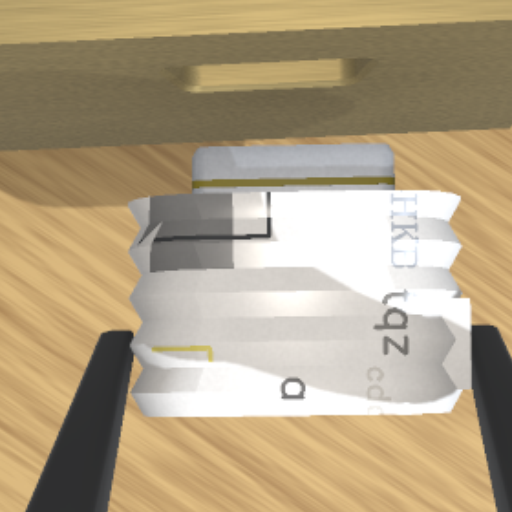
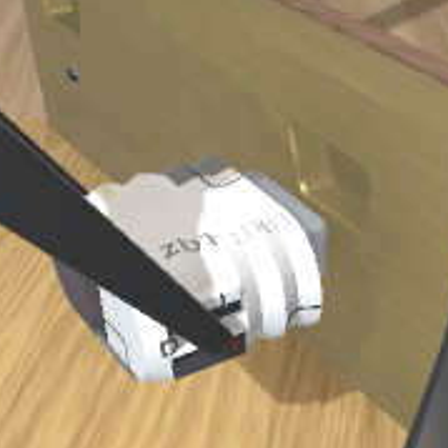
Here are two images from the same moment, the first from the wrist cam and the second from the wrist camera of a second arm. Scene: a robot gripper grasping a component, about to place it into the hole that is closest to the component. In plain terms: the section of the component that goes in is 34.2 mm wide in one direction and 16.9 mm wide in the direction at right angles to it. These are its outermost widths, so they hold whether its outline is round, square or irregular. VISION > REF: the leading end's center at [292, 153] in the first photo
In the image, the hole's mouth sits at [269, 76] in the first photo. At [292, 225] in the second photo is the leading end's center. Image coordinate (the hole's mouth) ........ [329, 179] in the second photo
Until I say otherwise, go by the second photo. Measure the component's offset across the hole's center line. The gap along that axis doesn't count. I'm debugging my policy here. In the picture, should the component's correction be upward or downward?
Upward
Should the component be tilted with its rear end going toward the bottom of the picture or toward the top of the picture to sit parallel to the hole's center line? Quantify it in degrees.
Down, 1 degree
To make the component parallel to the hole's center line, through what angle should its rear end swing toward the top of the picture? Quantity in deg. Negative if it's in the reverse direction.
-1
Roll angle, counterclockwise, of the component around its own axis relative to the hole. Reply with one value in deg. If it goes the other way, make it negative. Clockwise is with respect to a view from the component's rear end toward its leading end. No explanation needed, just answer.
0
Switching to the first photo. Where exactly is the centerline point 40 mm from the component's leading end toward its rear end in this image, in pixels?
[296, 382]
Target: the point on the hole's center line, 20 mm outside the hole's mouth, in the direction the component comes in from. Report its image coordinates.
[273, 194]
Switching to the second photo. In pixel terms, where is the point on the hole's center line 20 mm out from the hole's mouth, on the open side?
[250, 206]
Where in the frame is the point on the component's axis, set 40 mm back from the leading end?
[118, 282]
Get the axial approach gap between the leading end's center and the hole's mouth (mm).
12.2 mm
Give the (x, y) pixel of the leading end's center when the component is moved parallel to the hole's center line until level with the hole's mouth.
[339, 208]
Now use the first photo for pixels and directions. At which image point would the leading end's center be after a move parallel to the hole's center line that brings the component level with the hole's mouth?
[290, 83]
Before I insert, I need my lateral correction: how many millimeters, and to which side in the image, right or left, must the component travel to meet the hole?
3.6 mm, left
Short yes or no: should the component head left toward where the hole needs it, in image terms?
Yes
